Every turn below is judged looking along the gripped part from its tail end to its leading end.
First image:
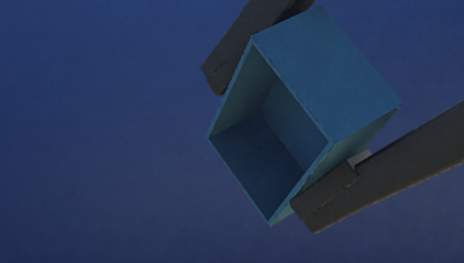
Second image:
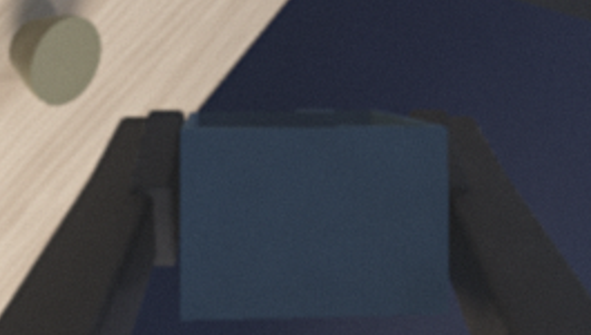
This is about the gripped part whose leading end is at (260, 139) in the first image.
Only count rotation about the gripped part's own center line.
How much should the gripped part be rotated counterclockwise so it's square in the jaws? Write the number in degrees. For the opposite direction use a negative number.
4
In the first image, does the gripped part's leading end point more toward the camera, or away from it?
Toward
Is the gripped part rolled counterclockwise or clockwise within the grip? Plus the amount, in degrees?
4 degrees clockwise
